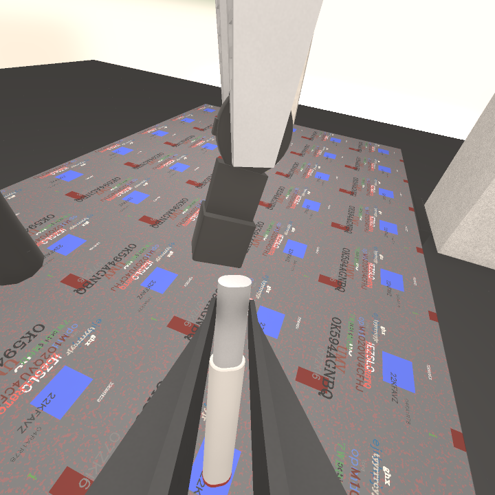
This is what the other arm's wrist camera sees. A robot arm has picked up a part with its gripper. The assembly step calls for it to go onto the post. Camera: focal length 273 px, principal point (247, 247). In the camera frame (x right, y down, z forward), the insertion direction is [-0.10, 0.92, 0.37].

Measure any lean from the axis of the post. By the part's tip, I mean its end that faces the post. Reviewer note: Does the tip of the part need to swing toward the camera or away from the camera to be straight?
The tip needs to swing 4.9° toward the camera.
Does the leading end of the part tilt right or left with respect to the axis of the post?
left
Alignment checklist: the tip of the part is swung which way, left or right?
left
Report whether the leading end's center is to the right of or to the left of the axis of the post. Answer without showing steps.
left
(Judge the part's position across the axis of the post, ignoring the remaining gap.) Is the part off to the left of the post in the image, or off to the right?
It's off to the left.
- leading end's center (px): (215, 254)
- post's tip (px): (234, 280)
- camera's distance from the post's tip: 12.9 cm
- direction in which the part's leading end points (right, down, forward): [-0.31, 0.85, 0.42]
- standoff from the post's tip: 12.4 mm
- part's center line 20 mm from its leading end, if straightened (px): (218, 211)
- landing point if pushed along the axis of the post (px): (214, 278)
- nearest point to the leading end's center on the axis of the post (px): (237, 256)
